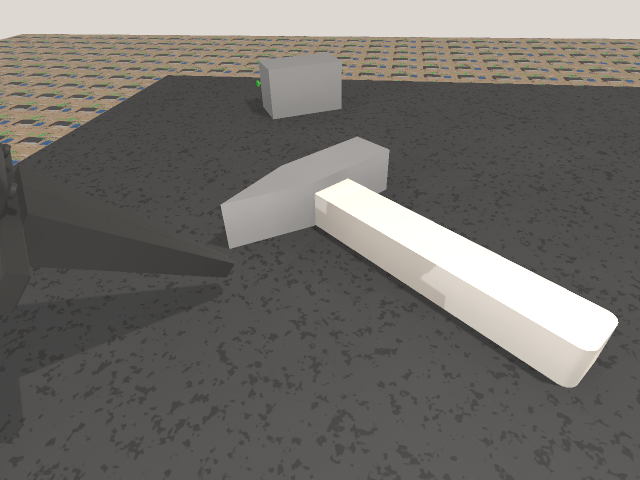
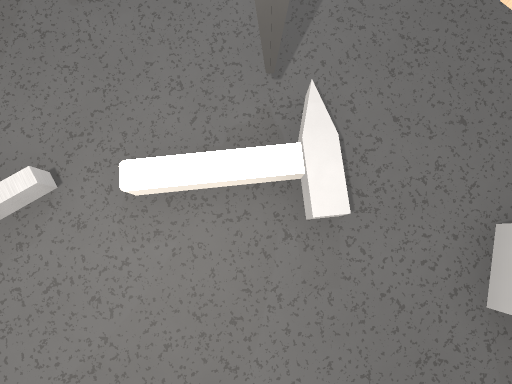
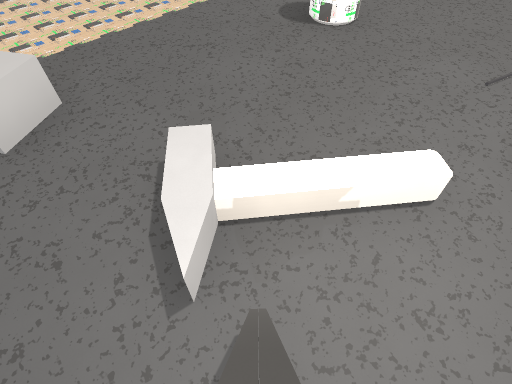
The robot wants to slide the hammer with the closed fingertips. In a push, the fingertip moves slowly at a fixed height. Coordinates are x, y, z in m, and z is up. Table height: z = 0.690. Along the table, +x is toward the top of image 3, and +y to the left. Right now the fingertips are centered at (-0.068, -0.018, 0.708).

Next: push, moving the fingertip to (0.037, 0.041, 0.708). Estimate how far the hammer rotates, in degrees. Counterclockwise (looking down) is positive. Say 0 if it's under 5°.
-30

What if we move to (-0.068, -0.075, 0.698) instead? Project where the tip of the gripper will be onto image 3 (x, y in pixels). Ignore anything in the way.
(371, 321)

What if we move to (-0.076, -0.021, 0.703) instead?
(264, 334)

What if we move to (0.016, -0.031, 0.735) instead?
(278, 153)

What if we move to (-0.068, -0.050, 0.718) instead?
(327, 306)
